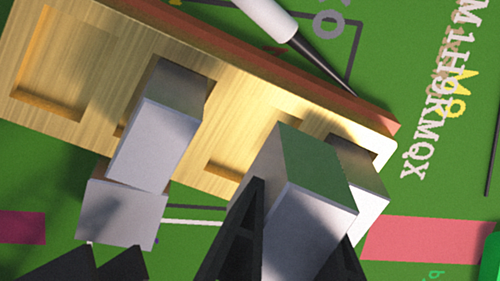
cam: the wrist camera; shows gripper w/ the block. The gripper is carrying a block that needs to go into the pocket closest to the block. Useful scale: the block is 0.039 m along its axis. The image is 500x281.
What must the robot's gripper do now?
Swing the block's tail end 6° away from the camera, pivoting on its leading end. Move the block 9.5 mm left and 16.9 mm away from the camera. Then guide it straight in.

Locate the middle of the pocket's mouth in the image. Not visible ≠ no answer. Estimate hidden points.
[252, 145]

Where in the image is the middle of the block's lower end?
[279, 174]

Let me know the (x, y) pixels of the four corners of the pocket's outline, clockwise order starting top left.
[247, 94], [303, 120], [257, 190], [202, 169]

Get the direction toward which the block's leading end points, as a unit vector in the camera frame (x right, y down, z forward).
[-0.09, -0.30, 0.95]

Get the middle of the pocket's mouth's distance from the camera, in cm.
20.9 cm

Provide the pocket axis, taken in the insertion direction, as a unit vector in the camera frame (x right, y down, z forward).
[-0.11, -0.39, 0.91]

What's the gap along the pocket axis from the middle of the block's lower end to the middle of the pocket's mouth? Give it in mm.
45.7 mm

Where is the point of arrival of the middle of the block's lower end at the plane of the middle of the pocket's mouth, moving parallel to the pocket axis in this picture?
[269, 112]

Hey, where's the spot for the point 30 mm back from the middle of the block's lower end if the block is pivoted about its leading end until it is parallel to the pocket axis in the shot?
[289, 237]
